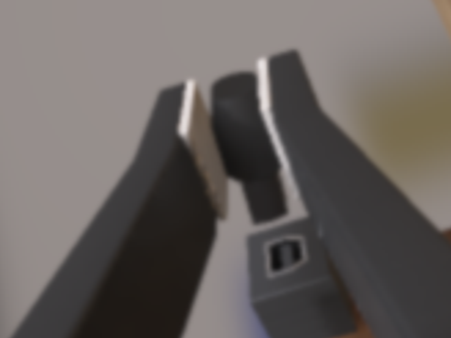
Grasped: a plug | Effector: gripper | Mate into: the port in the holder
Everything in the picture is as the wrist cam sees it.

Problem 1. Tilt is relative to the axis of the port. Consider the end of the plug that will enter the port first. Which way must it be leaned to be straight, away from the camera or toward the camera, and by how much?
Away from the camera, 4°

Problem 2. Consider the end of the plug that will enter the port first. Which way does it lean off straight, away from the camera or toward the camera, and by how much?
Toward the camera, 4°

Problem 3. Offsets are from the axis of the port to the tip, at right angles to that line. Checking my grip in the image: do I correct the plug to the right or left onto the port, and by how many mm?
Left, 1.2 mm

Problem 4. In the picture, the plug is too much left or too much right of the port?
Too much right

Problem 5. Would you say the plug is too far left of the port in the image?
No

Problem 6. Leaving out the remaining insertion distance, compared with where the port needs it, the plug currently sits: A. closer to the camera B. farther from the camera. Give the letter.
A

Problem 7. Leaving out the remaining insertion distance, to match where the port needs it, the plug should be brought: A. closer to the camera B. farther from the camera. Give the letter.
B

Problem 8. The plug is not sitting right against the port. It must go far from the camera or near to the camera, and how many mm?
Far from the camera, by 1.9 mm.

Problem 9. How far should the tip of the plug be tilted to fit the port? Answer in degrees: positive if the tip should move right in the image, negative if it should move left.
+8°
